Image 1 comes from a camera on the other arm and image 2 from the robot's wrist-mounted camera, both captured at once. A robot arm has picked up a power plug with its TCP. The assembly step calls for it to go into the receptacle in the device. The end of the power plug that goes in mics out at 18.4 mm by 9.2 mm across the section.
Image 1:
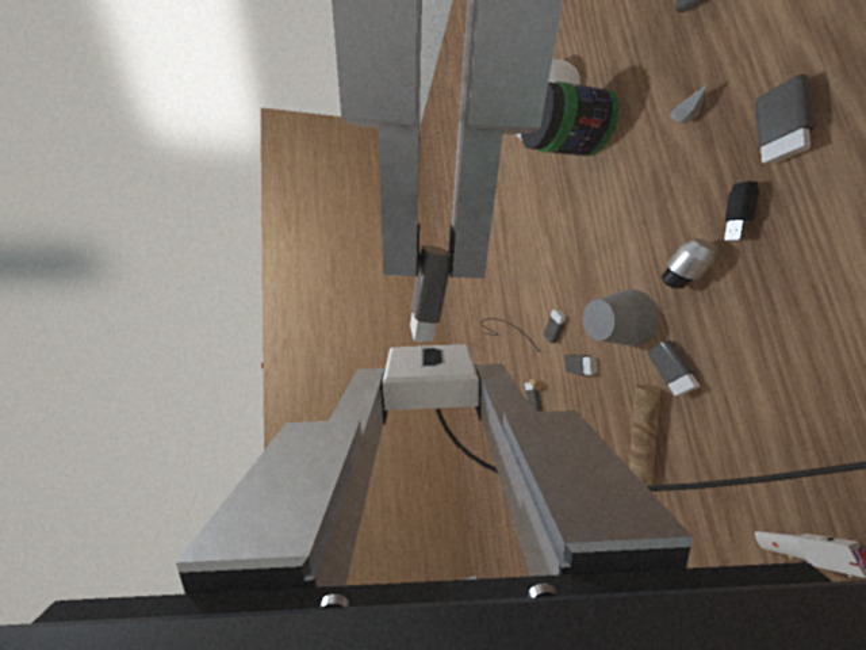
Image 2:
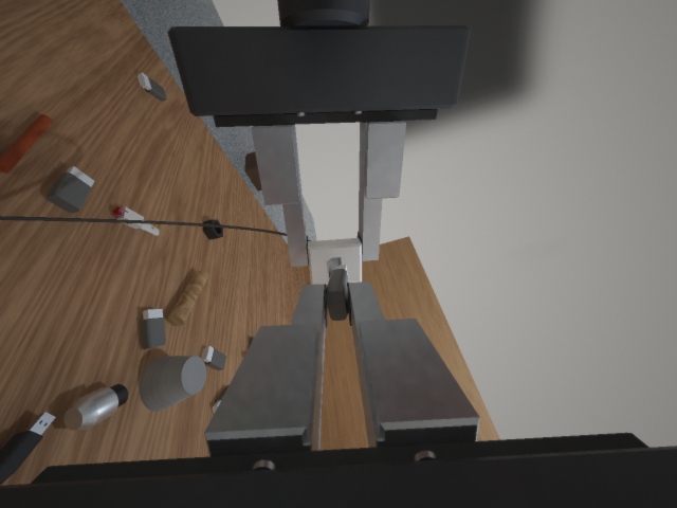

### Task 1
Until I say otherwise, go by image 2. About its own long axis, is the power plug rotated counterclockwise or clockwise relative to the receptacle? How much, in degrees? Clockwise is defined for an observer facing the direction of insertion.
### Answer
counterclockwise, 7.3°

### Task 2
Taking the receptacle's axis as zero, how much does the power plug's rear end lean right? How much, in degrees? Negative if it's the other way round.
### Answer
-11.3

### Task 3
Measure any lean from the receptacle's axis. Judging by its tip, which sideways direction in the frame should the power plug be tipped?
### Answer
Left
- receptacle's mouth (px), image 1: [432, 356]
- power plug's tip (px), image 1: [421, 333]
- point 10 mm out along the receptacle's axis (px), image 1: [431, 337]
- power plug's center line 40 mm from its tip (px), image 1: [436, 250]
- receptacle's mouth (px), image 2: [334, 269]
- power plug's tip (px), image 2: [342, 276]
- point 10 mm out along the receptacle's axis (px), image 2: [335, 275]
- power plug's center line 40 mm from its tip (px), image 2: [336, 306]
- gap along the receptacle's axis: 12.3 mm
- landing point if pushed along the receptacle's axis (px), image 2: [340, 269]
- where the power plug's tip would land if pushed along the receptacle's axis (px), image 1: [422, 356]

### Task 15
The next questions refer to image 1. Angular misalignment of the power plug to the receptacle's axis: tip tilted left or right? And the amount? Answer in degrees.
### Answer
left, 11.5°
